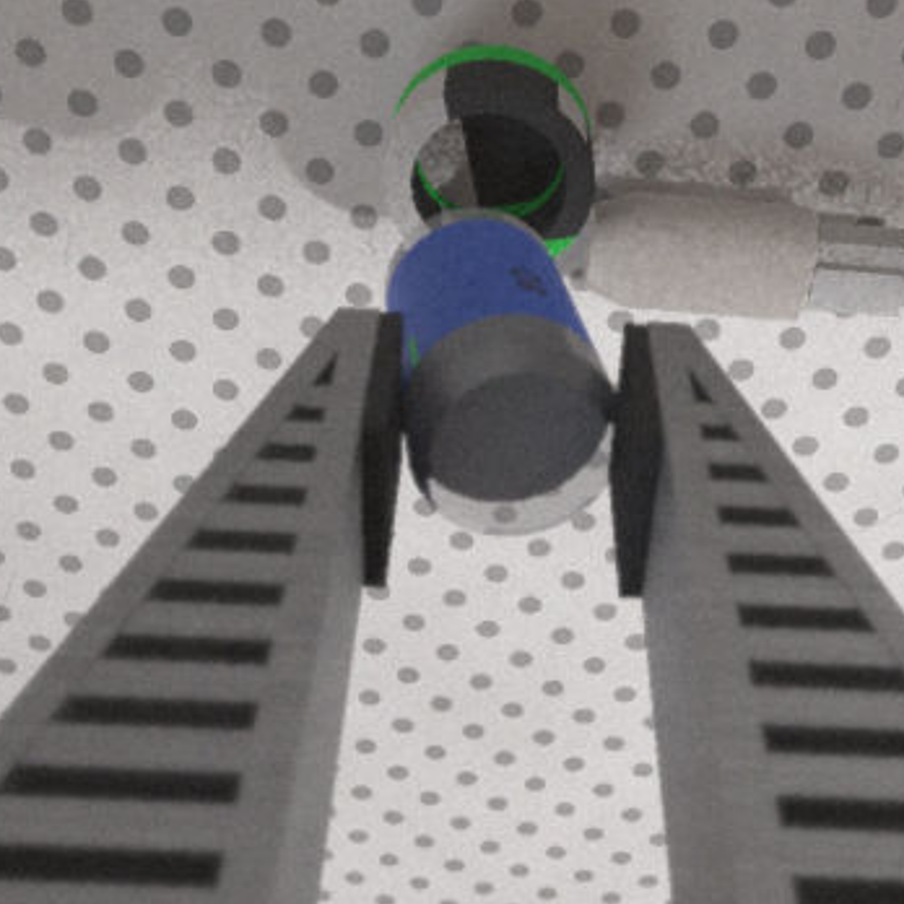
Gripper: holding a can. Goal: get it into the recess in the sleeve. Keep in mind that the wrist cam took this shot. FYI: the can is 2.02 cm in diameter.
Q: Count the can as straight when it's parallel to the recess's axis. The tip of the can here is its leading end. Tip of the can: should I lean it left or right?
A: Right.

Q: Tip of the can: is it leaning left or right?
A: Left.

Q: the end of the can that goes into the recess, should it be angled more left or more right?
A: right

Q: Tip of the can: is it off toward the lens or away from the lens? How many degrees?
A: Away from the lens, 9°

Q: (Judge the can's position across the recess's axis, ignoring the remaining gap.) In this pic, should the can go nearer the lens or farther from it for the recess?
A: Farther

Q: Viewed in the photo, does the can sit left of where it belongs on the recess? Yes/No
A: Yes

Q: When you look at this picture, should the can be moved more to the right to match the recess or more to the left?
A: right

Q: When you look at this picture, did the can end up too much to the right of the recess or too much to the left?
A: left
